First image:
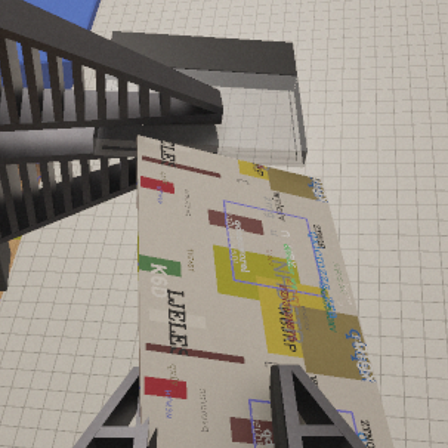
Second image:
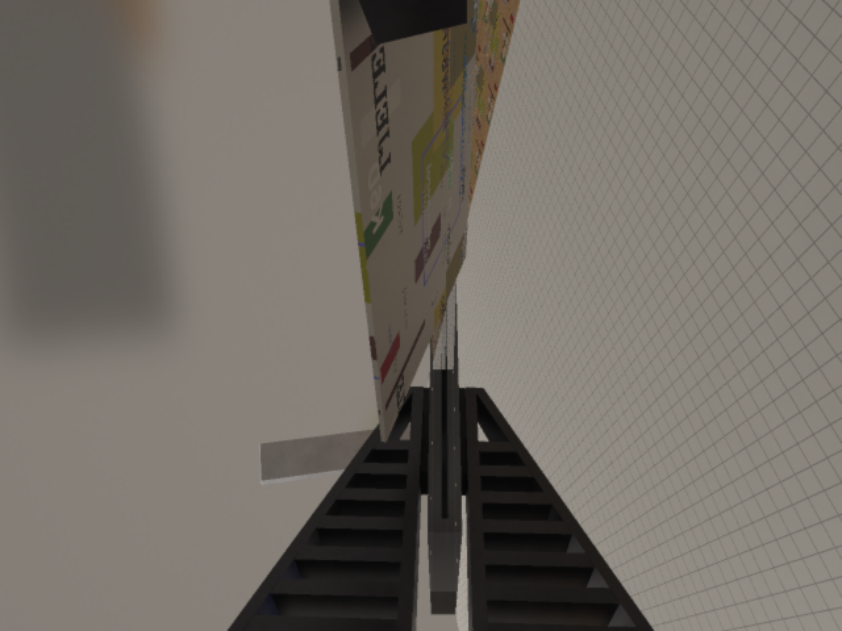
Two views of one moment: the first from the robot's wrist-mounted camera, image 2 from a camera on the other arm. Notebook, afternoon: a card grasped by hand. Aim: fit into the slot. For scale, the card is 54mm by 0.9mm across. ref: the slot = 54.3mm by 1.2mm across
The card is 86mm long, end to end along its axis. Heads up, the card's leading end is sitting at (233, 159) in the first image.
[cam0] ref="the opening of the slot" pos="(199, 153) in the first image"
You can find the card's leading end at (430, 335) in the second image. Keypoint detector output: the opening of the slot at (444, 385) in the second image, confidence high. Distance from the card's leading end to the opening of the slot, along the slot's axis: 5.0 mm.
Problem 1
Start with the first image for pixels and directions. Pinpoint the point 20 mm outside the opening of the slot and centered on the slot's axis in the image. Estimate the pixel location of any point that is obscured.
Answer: (198, 204)
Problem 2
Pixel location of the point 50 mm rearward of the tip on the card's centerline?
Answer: (256, 310)
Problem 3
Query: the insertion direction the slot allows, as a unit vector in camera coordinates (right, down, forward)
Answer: [0.03, -0.79, 0.62]
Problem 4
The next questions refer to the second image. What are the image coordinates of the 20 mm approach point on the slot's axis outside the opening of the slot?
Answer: (444, 321)
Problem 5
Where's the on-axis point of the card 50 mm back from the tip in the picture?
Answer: (428, 94)
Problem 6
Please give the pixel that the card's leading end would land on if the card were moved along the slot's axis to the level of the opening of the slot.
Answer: (430, 349)
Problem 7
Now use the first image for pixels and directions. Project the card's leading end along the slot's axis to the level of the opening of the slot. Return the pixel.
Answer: (233, 147)
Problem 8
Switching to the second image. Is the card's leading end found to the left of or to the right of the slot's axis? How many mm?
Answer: Left, 3 mm
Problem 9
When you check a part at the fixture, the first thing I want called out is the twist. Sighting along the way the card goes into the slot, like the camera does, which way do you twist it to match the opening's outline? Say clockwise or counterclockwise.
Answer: counterclockwise
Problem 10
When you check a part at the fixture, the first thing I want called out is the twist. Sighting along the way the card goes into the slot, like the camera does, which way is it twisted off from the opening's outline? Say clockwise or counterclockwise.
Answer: clockwise
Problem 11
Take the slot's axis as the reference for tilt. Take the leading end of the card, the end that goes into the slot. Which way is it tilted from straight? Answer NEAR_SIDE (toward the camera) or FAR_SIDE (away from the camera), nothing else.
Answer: NEAR_SIDE
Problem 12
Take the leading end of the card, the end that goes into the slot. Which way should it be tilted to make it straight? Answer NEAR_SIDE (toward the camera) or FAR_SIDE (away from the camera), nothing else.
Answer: FAR_SIDE
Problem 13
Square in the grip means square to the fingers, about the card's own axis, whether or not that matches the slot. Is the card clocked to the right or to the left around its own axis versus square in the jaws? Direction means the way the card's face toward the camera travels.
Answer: Left
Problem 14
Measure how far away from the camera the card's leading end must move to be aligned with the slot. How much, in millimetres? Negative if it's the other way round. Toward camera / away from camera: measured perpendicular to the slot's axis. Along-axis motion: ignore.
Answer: -9
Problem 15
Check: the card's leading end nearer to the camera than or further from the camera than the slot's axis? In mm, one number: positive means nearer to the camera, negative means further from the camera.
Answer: -9
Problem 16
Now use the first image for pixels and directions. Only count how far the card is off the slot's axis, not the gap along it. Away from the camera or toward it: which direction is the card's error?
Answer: Toward the camera.
